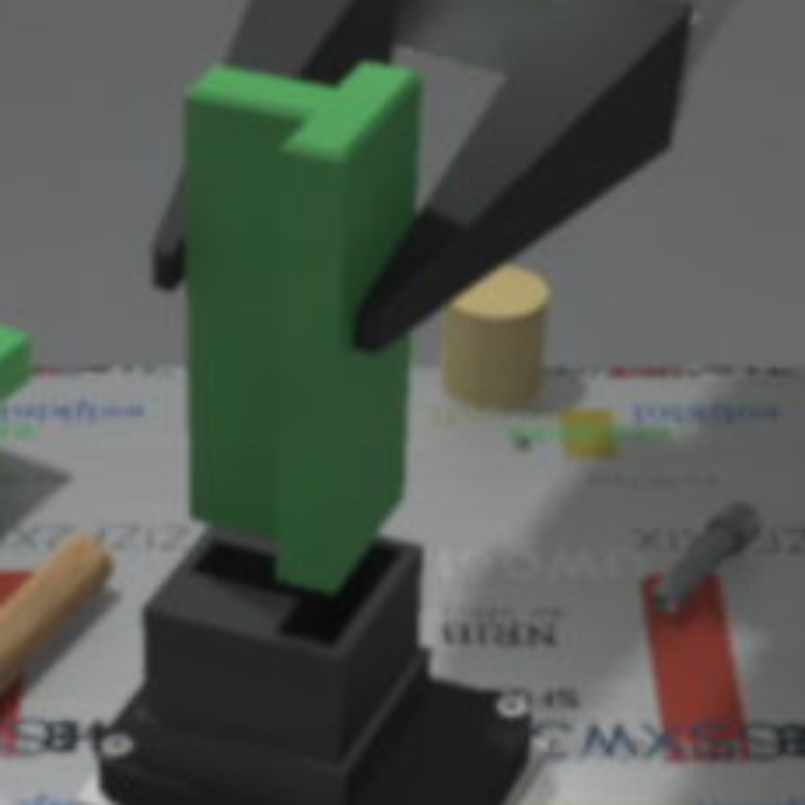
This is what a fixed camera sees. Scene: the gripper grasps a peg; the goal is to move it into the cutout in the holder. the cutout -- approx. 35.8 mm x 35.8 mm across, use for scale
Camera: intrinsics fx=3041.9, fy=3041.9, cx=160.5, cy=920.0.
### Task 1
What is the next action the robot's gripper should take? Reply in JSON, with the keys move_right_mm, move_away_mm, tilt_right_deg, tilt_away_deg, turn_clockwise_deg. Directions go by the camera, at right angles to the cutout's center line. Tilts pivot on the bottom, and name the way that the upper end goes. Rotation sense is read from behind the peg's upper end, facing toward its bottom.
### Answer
{"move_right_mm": 0.0, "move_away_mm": 0.0, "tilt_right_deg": 0, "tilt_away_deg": 0, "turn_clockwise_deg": 0}
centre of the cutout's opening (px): [284, 576]
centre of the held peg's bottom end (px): [285, 528]
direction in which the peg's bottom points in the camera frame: [0.02, 0.75, 0.66]
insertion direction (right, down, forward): [0.02, 0.75, 0.66]
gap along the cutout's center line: 11.1 mm
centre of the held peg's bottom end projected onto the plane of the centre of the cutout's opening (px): [284, 576]
